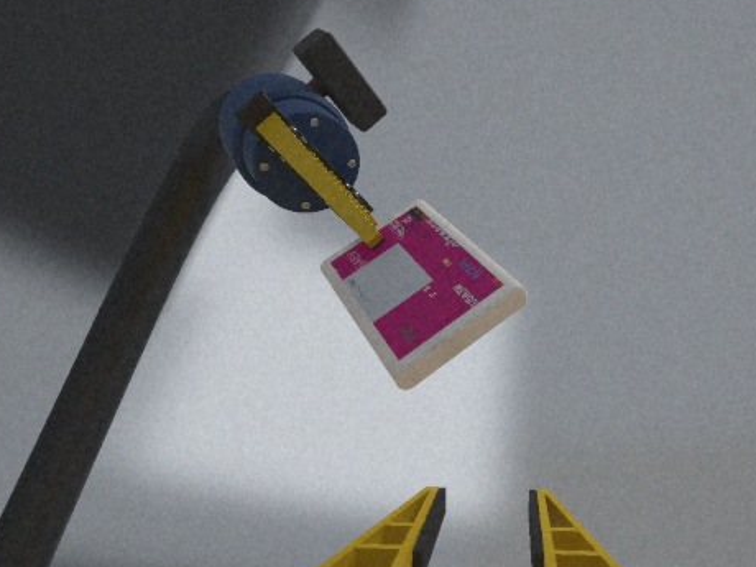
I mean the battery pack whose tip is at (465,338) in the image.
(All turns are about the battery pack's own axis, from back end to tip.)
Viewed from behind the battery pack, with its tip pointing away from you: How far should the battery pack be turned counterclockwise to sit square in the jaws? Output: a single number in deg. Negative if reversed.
-11

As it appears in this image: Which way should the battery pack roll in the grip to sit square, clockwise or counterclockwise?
Counterclockwise

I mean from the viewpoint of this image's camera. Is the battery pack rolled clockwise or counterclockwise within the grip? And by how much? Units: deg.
11° clockwise

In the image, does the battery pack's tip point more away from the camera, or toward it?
Toward

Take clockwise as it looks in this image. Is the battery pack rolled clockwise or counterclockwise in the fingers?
Clockwise
